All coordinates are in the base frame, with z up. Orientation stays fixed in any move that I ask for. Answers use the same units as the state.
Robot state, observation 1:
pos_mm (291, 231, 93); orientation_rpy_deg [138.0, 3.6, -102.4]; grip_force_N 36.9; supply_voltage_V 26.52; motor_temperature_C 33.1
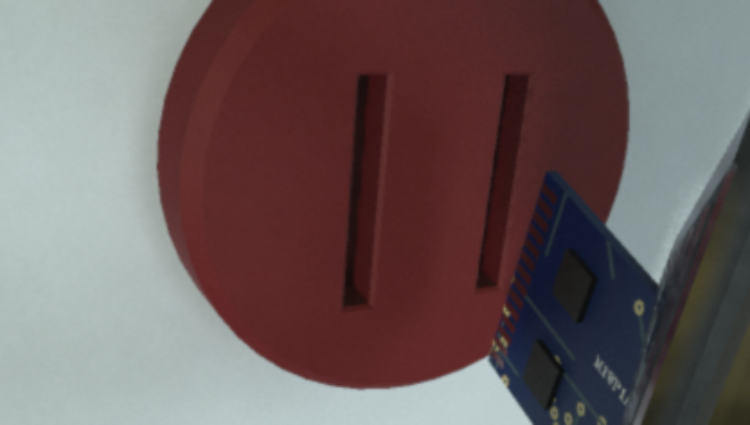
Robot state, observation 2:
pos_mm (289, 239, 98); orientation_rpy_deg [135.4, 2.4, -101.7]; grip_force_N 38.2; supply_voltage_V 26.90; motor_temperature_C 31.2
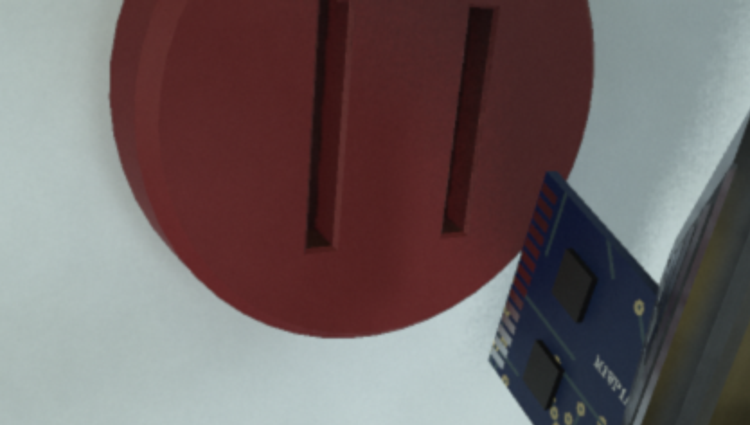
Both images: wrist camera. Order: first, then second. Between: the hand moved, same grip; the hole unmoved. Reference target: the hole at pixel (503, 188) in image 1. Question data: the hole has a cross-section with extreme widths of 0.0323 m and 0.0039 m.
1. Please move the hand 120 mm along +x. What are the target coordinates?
(409, 239, 98)

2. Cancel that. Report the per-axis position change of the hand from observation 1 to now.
(-2, 8, 5)

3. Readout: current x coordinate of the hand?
289

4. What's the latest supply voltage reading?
26.90 V
